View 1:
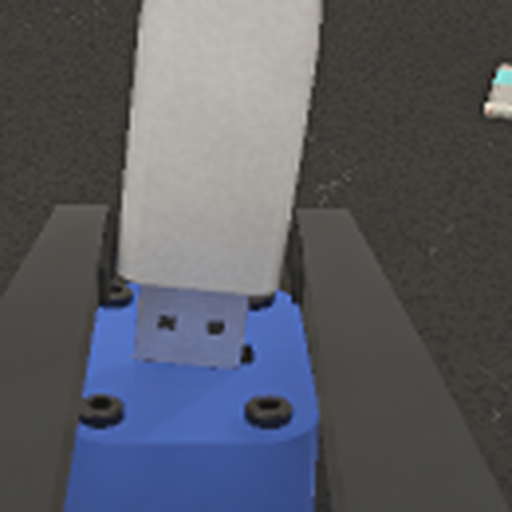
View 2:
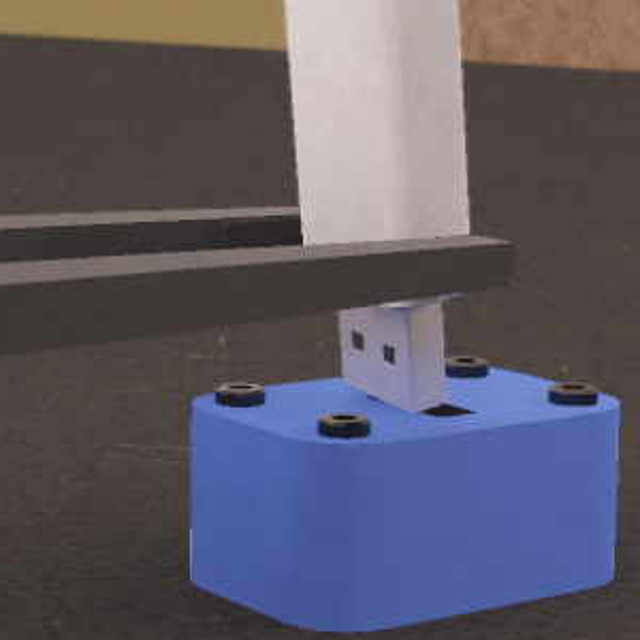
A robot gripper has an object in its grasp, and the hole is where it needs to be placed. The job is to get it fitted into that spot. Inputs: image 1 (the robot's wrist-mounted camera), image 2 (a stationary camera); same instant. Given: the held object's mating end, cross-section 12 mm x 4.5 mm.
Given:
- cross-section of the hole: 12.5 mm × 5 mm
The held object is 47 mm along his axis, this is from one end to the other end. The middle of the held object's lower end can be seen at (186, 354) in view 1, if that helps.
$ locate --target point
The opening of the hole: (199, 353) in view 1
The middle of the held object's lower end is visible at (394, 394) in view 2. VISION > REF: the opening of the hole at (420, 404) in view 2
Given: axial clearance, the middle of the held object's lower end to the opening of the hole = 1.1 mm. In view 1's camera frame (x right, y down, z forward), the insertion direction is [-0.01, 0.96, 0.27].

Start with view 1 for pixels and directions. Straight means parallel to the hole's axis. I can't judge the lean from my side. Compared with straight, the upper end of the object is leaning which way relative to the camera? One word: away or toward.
toward
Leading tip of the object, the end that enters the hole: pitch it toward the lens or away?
Toward the lens
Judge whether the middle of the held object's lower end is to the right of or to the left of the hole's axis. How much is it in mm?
1 mm left
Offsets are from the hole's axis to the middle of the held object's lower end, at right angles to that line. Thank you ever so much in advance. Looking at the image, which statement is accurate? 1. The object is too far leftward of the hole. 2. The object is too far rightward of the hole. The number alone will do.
1
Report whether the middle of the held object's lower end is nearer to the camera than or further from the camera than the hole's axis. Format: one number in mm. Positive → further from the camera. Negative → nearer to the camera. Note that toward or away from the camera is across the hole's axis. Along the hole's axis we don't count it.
-2
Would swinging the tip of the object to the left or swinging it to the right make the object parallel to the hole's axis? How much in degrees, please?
6° right
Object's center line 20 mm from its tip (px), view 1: (206, 203)
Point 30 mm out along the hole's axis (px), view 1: (202, 103)
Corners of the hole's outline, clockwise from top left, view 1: (145, 343), (252, 344), (254, 363), (144, 363)
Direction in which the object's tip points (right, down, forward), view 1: [-0.11, 0.90, 0.43]
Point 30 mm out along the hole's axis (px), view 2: (428, 110)
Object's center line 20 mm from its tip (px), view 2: (383, 206)
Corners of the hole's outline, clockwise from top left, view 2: (364, 396), (402, 392), (478, 412), (440, 417)
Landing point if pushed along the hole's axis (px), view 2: (394, 404)
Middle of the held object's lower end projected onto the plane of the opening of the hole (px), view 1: (186, 362)
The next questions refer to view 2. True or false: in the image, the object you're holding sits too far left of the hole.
True
